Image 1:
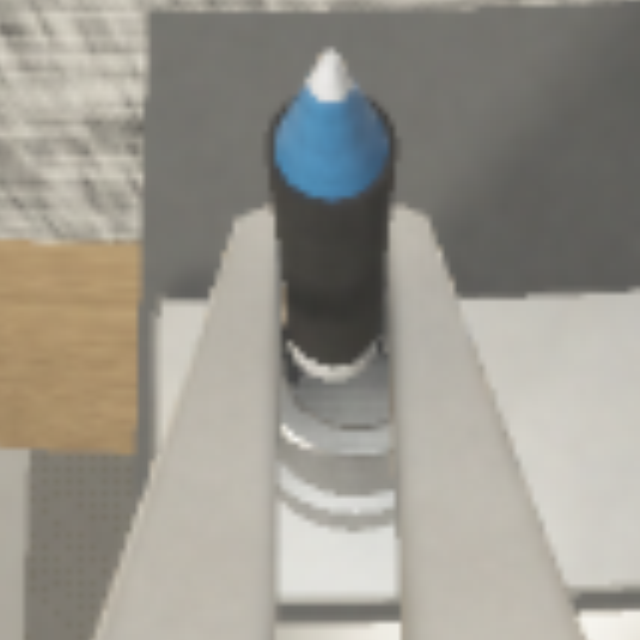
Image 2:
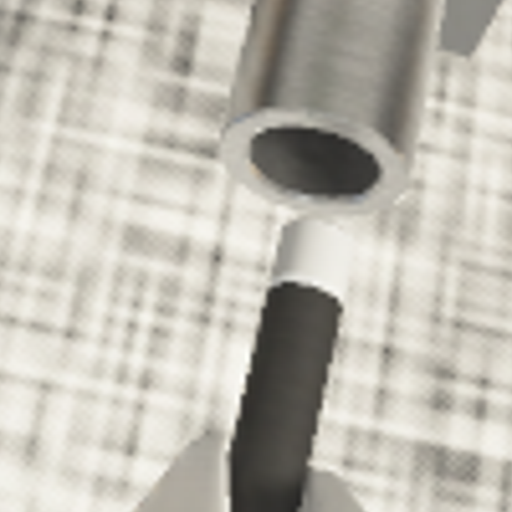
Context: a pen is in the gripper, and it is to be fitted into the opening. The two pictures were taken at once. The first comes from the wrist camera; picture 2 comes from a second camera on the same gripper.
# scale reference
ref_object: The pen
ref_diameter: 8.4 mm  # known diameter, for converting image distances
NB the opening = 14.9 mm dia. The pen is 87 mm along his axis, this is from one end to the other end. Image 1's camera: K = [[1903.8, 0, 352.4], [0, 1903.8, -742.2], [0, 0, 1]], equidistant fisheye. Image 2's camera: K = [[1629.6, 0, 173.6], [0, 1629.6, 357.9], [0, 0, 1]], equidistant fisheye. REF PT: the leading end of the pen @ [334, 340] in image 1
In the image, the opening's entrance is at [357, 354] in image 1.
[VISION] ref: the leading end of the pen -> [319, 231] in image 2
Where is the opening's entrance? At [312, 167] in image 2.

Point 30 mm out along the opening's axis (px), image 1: [360, 295]
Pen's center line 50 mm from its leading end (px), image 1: [332, 217]
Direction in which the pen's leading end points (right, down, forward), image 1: [-0.01, 0.68, 0.73]
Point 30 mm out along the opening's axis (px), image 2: [256, 413]
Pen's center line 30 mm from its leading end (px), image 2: [262, 486]
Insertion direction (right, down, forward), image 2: [0.23, -0.89, 0.39]
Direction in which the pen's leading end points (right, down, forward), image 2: [0.23, -0.89, 0.39]
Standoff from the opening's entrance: 7.5 mm
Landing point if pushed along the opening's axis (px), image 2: [332, 173]
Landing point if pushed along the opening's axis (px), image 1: [334, 353]
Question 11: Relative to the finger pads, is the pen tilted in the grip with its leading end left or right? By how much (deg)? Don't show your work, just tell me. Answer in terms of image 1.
0.0°
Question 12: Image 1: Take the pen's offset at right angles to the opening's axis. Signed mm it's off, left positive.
2.3 mm
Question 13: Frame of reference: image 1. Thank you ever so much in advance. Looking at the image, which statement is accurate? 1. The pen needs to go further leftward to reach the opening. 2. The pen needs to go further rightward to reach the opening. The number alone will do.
2
